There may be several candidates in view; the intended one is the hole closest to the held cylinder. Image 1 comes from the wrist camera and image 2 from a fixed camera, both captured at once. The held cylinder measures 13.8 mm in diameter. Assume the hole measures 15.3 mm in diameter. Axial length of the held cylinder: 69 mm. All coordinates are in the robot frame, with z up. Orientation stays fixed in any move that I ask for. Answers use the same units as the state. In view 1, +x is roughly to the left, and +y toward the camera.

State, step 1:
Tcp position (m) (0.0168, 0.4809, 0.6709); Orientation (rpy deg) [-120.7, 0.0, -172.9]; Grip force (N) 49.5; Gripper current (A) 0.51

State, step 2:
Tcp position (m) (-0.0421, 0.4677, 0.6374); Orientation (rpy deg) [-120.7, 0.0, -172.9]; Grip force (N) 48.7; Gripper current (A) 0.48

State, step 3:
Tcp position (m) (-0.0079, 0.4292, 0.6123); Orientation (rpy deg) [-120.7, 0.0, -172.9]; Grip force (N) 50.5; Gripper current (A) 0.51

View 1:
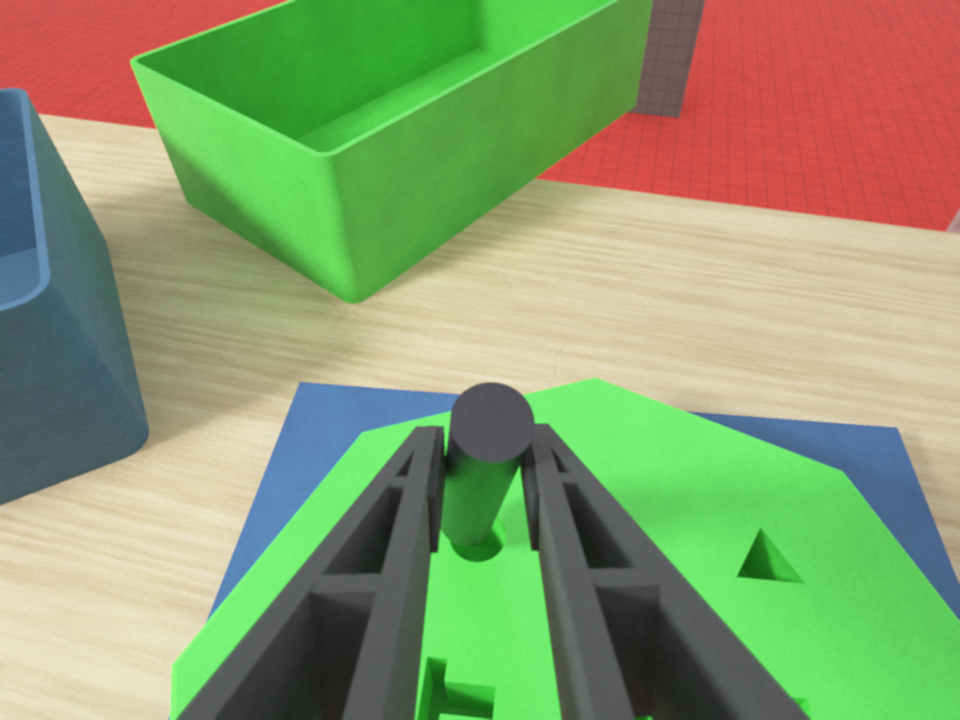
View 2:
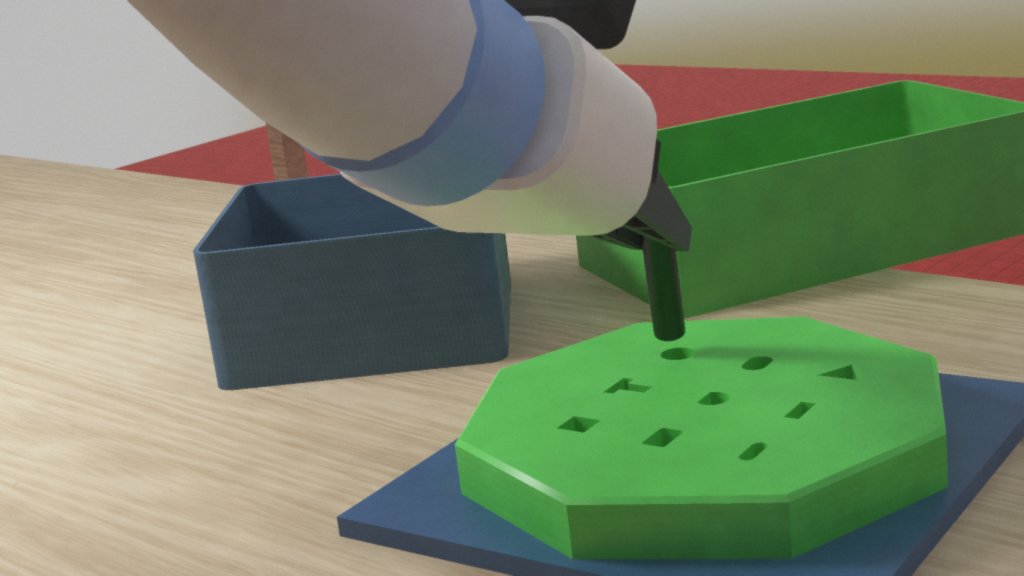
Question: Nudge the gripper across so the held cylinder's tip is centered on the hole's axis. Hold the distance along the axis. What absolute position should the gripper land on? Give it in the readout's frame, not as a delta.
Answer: (-0.0106, 0.4283, 0.6123)
